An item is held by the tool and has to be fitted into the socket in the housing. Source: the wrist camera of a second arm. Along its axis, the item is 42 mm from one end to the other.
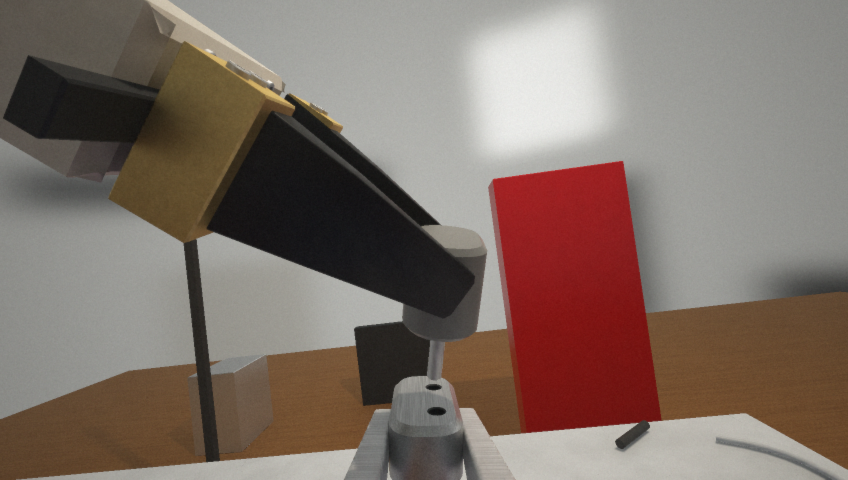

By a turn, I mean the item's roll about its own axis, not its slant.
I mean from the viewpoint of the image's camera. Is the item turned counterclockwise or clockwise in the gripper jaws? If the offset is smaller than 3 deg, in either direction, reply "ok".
Clockwise
